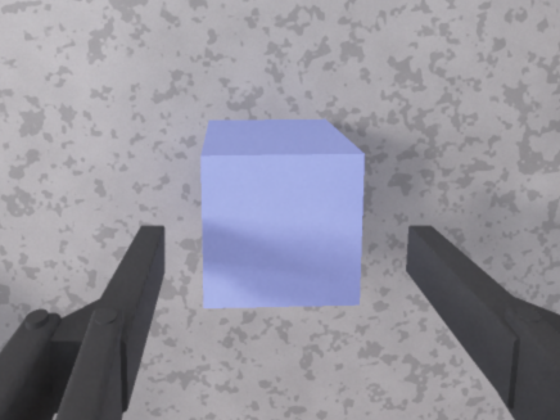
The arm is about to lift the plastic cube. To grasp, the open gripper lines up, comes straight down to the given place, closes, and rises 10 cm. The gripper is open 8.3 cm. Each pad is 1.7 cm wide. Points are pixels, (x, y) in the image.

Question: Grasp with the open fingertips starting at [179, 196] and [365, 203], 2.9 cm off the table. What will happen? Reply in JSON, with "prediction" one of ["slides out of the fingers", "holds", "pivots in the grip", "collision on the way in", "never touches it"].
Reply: {"prediction": "holds"}
